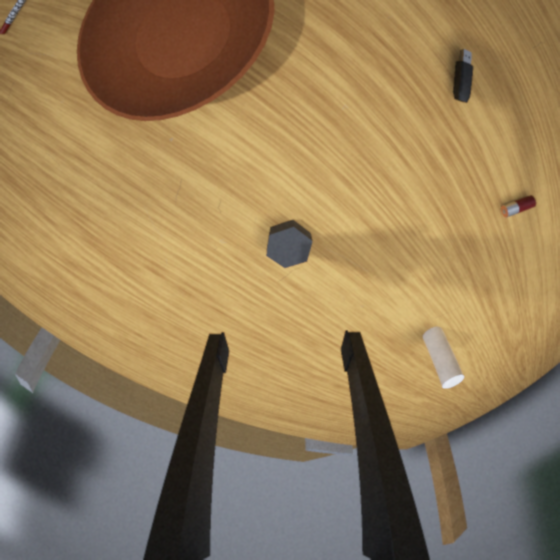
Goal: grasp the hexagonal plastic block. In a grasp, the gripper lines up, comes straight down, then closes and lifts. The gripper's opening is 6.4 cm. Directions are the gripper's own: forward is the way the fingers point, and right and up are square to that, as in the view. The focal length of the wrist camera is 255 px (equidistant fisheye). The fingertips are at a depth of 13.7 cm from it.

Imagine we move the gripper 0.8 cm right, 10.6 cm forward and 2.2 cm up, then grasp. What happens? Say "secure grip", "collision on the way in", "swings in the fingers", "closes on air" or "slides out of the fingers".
slides out of the fingers

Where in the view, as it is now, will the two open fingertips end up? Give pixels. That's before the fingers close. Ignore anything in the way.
(253, 219) and (330, 218)

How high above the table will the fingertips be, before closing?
0.7 cm

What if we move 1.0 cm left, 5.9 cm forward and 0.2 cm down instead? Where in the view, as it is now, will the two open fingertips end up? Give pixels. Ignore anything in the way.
(226, 278) and (314, 277)

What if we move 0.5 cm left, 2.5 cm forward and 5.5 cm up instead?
(208, 230) and (338, 228)

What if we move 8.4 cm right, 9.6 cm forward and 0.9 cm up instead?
(346, 238) and (413, 240)

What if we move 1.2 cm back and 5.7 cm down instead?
(239, 402) and (331, 401)
